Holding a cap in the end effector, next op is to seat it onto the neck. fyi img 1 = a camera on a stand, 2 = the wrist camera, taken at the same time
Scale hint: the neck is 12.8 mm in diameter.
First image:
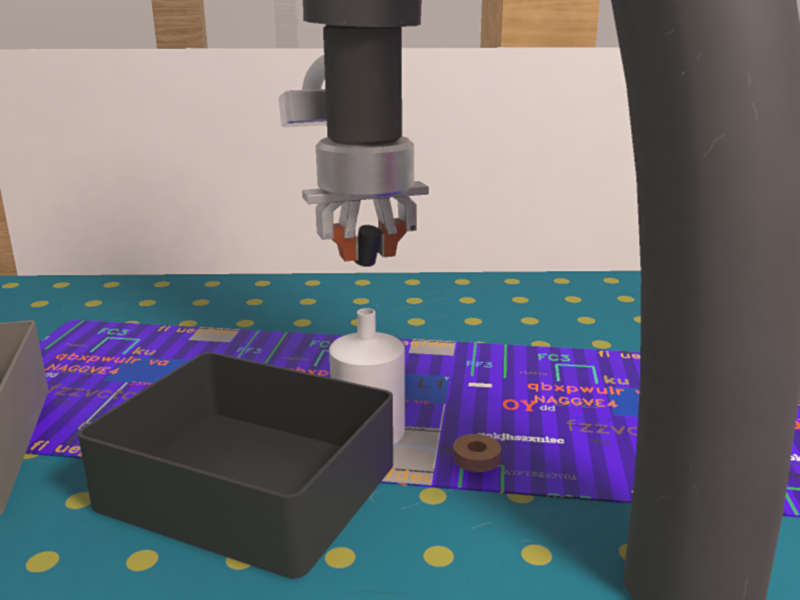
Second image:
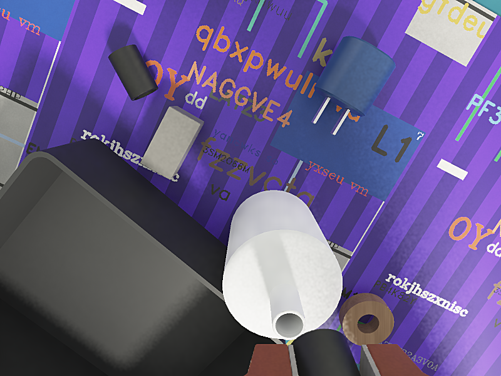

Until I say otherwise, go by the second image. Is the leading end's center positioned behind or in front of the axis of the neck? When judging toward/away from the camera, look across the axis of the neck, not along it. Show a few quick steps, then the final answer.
The second image: leading end at (317, 347), neck at (289, 325)
The first image: leading end at (364, 260), neck at (366, 311)
Let g be the gap along the axis, d the offset away from the second image's camera, and s the offset to the right in the second image
s ≈ 7.1 mm
In the second image it looks 6.6 mm out along the axis: 0.58 g + 0.81 d - 0.03 s = 6.6
In the first image it looks 36.4 mm out along the axis: 0.92 g - 0.34 d + 0.18 s = 36.4
Solving: g = 32.6 mm, d = -15.0 mm
=> in front

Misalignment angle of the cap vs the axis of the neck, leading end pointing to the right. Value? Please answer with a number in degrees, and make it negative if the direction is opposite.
-3

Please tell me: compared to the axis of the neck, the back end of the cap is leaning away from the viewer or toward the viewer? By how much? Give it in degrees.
18° away
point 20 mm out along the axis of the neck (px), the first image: (365, 285)
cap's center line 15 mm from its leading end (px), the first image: (367, 243)
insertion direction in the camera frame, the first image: [0.00, 0.93, 0.37]
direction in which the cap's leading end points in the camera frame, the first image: [-0.20, 0.79, 0.58]
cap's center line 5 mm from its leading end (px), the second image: (322, 365)
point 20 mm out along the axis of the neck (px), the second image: (296, 364)
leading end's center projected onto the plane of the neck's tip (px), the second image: (300, 286)
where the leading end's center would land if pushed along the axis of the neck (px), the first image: (365, 303)

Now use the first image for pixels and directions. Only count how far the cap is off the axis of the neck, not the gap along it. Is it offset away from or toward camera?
Away

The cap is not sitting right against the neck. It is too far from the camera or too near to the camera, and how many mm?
Too far from the camera, by 16.4 mm.
